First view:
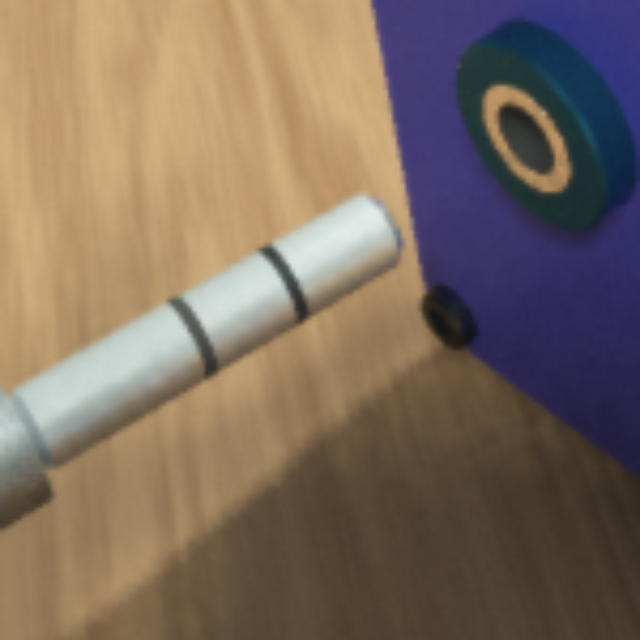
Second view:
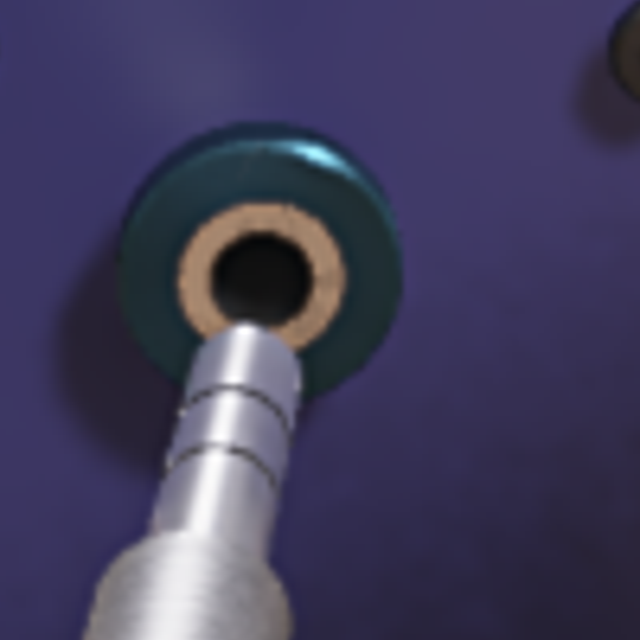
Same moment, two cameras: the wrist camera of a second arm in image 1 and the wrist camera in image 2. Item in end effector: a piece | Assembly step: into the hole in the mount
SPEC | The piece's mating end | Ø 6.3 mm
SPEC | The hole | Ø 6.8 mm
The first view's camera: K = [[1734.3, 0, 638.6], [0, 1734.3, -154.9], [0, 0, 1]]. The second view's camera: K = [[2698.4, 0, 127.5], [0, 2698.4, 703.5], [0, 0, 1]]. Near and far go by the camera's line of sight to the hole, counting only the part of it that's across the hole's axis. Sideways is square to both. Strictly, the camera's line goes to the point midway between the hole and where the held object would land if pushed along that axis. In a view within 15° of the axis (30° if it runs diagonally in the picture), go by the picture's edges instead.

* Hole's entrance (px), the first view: (525, 139)
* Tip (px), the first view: (386, 224)
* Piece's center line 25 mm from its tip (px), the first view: (87, 397)
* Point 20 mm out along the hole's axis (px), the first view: (334, 277)
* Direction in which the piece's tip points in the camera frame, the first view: [0.77, -0.38, 0.52]
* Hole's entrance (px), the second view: (261, 281)
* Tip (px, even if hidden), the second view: (247, 371)
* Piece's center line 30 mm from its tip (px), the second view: (192, 620)
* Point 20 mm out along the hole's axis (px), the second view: (276, 415)
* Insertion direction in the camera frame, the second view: [0.00, -0.51, 0.86]
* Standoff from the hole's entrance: 13.7 mm
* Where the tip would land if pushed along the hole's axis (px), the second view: (239, 282)
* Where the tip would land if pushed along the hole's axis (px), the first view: (514, 133)
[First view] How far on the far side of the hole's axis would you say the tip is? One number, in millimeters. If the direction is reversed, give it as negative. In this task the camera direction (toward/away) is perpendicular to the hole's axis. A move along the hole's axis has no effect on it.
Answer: 1.0
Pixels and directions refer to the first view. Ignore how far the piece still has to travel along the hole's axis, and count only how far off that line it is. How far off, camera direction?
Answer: 1.0 mm too far from the camera.
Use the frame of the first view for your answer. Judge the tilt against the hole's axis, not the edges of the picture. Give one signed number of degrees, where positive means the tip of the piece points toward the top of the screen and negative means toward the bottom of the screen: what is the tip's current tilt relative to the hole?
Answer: -5
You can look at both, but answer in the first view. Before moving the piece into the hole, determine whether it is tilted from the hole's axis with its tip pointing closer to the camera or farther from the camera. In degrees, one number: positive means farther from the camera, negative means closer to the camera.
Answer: -5
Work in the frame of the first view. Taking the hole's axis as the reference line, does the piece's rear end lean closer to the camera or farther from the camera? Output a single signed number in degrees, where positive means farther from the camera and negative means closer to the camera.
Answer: 5
